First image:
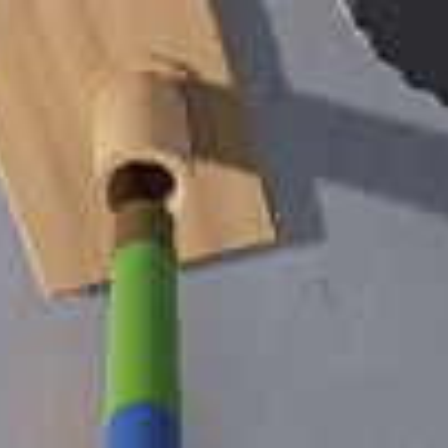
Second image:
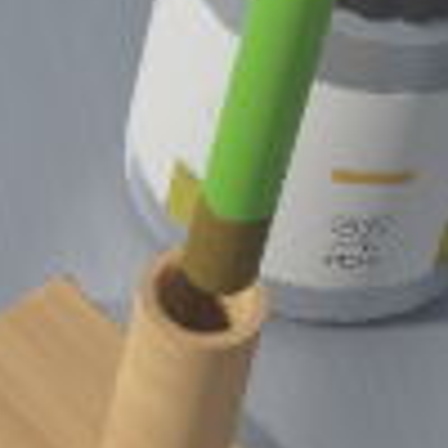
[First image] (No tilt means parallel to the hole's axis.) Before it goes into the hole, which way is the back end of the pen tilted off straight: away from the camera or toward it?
The back end is tilted 3° away from the camera.
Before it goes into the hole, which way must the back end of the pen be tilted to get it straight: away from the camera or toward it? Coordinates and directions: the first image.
The back end must be tilted 3° toward the camera.
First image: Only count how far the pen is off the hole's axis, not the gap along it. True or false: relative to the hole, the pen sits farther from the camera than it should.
True
